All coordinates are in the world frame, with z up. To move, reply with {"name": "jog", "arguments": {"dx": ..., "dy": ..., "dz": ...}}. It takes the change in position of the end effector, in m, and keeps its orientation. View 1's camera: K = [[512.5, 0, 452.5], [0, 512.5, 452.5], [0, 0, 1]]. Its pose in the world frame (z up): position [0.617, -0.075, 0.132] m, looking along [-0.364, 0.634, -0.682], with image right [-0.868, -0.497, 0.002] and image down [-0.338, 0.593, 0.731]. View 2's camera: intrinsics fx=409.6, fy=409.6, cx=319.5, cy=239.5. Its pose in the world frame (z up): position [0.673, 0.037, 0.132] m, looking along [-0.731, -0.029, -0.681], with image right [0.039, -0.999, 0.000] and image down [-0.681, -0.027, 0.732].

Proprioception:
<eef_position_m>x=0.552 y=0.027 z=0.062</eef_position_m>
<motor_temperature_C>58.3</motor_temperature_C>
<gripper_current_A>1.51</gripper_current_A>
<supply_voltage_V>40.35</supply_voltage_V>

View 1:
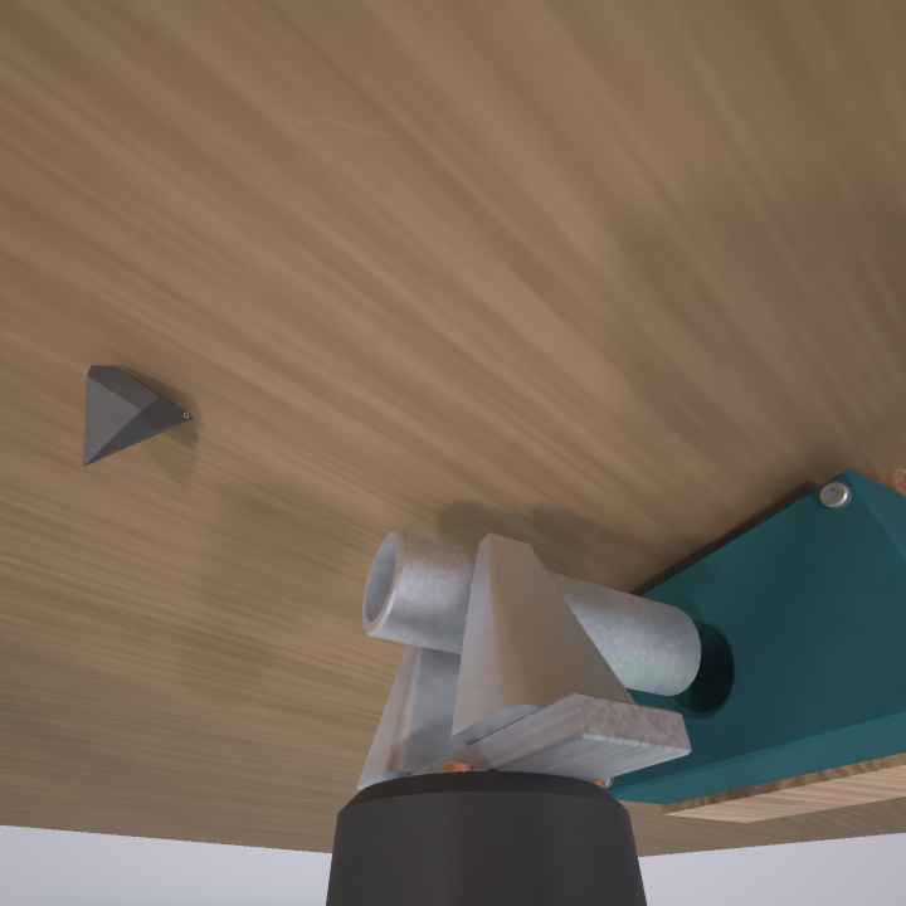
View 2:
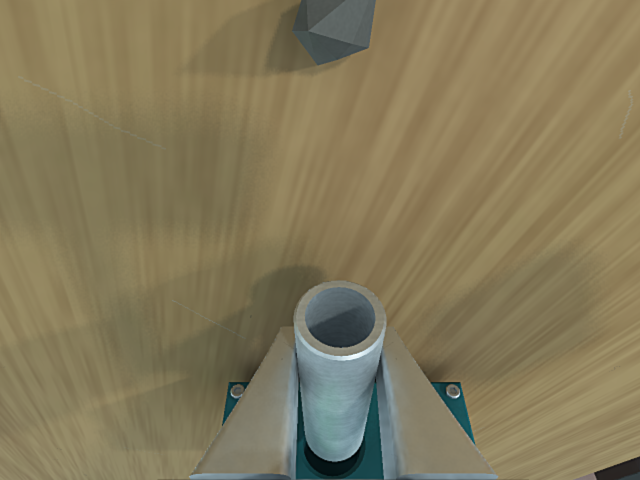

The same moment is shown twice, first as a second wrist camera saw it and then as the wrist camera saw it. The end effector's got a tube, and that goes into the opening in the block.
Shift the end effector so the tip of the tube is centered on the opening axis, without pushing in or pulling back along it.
{"name": "jog", "arguments": {"dx": 0.000, "dy": 0.001, "dz": 0.002}}
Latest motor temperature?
58.3 C
